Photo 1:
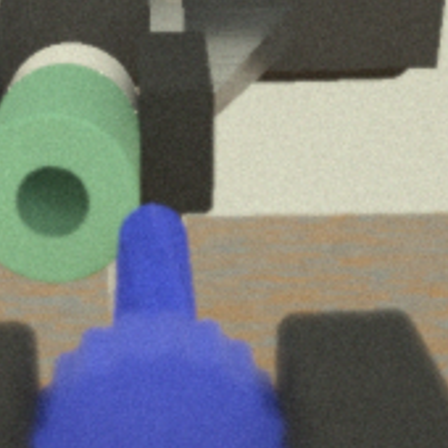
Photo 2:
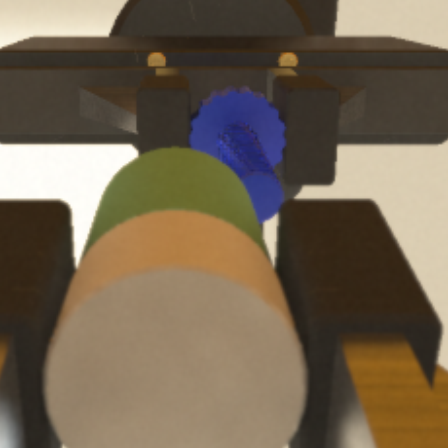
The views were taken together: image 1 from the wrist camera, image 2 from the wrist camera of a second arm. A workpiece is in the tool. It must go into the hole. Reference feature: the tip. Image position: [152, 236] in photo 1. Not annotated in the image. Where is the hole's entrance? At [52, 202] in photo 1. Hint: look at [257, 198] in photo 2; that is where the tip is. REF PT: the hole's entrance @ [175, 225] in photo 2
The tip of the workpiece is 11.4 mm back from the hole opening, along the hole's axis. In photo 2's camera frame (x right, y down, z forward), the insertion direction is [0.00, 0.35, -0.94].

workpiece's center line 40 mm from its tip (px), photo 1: [157, 401]
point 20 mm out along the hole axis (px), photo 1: [39, 258]
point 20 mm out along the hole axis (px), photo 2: [175, 190]
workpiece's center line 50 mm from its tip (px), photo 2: [234, 134]
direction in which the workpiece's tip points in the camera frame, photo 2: [0.00, 0.36, -0.93]
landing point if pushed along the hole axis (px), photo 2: [265, 219]
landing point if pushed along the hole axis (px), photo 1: [151, 206]

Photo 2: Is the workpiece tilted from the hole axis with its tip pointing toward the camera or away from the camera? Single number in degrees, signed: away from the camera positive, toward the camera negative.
1

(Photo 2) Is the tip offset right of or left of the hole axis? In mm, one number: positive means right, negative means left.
12.0

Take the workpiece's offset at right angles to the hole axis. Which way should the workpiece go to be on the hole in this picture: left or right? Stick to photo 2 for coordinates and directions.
left

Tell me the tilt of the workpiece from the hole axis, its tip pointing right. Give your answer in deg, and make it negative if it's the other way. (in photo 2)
0
